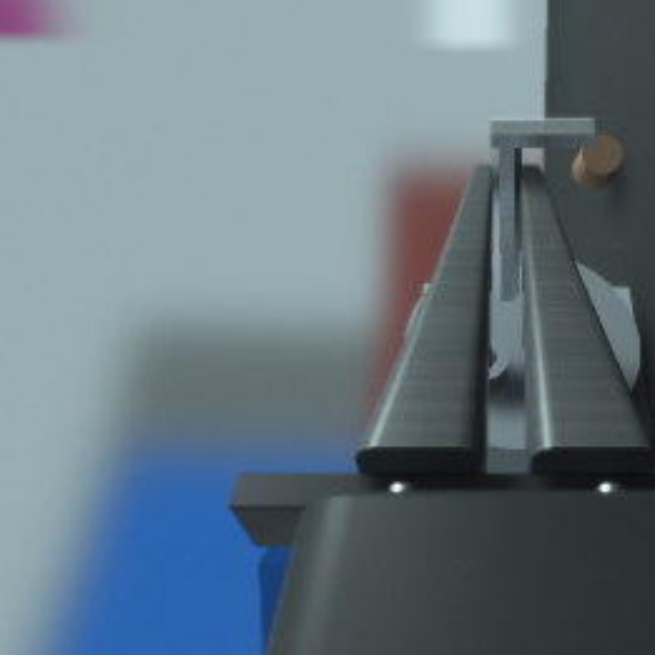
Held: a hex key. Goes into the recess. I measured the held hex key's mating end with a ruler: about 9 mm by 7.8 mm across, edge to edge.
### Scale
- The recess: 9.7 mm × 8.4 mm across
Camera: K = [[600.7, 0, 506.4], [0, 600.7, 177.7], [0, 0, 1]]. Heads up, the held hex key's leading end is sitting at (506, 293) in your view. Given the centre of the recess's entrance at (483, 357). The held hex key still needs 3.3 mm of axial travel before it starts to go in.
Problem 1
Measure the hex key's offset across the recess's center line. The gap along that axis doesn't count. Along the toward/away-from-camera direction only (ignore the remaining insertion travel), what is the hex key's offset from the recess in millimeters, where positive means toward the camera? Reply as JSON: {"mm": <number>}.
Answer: {"mm": -24.3}
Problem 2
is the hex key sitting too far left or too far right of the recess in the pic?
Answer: too far right
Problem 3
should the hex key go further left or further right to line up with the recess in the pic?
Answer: further left
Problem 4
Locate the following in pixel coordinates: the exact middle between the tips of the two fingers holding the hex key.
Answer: (506, 173)
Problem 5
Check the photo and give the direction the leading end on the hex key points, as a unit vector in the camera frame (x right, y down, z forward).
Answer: [0.00, 0.78, 0.63]
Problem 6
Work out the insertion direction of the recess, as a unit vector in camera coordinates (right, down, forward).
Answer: [0.00, 0.78, 0.63]
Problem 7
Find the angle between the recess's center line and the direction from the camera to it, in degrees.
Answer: 34°
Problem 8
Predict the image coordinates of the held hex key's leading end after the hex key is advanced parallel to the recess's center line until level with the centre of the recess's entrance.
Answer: (506, 299)
